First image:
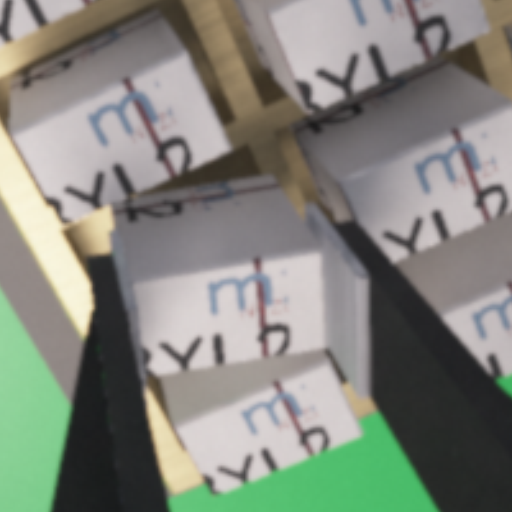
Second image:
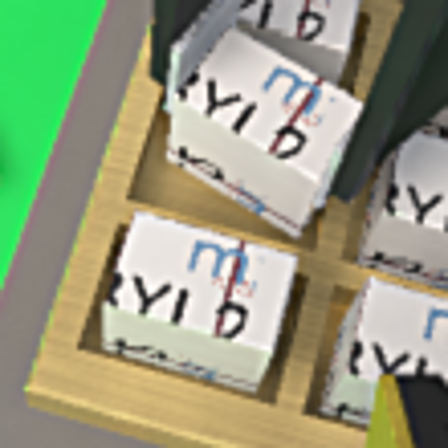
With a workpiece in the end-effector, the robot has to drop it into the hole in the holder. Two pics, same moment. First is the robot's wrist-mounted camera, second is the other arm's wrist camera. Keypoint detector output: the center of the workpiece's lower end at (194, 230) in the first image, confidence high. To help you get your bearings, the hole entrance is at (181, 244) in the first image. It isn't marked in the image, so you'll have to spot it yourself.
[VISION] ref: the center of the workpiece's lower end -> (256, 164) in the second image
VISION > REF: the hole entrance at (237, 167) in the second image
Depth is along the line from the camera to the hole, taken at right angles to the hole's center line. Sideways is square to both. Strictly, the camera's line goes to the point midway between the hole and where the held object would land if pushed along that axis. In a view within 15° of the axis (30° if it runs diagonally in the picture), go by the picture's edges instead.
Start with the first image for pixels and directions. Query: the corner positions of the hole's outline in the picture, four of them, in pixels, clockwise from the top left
(58, 230), (247, 143), (300, 257), (119, 337)
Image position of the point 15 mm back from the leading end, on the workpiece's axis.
(215, 280)
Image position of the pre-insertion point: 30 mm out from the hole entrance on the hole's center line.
(223, 358)
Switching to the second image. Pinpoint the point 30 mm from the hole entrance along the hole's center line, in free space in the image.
(257, 81)
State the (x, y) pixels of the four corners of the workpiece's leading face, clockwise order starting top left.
(217, 96), (339, 169), (295, 235), (171, 159)
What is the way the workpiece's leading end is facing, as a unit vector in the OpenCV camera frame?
[0.00, 0.34, 0.94]
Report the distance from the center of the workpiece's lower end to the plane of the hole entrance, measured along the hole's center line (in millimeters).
0
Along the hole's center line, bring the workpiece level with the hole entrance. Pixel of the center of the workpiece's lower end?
(255, 164)
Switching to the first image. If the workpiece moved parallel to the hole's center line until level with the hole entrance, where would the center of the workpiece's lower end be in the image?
(194, 229)
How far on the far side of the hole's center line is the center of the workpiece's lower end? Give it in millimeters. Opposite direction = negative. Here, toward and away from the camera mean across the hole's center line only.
-2
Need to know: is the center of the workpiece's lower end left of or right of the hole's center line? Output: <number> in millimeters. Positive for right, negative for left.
3
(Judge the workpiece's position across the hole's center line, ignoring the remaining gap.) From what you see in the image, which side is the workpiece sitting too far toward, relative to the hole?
The right
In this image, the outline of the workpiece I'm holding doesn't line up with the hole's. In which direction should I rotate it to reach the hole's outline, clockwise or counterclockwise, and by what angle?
Counterclockwise, 17°.
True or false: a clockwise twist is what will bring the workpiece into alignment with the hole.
False
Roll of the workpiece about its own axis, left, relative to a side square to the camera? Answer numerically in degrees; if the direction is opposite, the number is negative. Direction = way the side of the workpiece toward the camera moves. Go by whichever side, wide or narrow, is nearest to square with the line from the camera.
-14
